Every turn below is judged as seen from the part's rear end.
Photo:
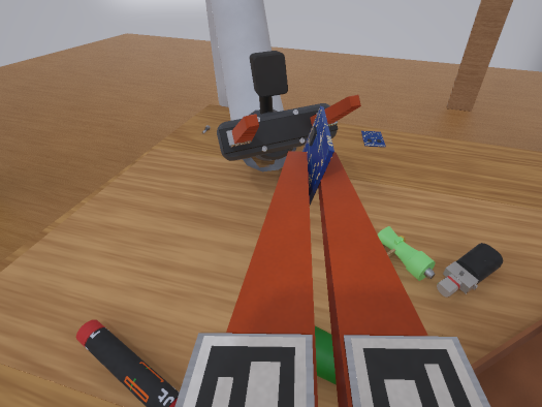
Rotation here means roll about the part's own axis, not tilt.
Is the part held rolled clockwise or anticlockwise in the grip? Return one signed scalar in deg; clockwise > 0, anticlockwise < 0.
+19

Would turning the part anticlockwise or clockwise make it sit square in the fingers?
anticlockwise
